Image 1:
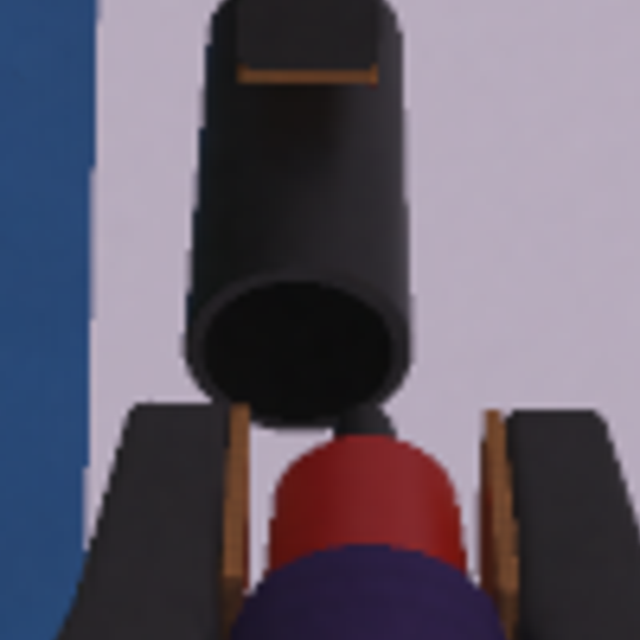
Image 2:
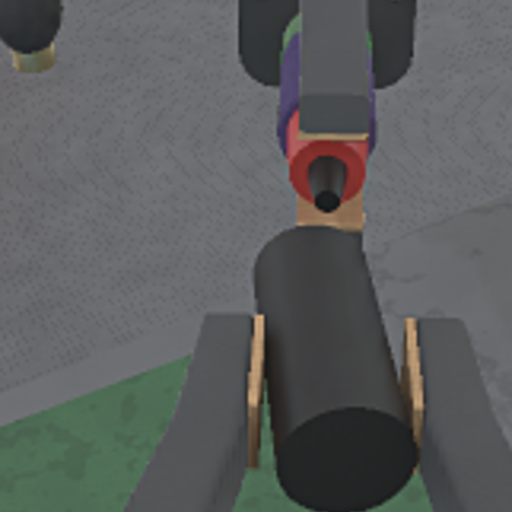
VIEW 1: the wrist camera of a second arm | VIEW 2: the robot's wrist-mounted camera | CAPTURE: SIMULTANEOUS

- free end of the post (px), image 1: [364, 428]
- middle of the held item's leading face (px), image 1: [297, 353]
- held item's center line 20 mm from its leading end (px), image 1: [301, 190]
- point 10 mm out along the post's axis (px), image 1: [362, 346]
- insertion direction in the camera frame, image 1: [-0.02, 0.49, -0.87]
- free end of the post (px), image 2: [327, 201]
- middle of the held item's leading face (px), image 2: [310, 271]
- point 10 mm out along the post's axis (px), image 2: [327, 236]
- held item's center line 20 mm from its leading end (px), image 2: [326, 354]
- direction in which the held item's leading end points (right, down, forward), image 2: [-0.11, -0.46, 0.88]
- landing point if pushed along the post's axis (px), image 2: [311, 227]
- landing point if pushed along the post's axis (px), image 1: [295, 454]

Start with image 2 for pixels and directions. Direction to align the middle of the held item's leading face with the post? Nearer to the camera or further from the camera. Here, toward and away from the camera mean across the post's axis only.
nearer

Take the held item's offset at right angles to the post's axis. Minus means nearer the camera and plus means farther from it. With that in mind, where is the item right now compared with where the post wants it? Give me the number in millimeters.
+4.9 mm

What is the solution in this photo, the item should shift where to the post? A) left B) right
B

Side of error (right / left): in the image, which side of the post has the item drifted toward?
Left

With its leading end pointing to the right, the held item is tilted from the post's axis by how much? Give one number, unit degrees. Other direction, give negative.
-7

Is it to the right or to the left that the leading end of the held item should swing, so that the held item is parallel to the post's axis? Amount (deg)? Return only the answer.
7° right

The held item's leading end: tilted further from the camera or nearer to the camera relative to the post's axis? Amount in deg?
0°
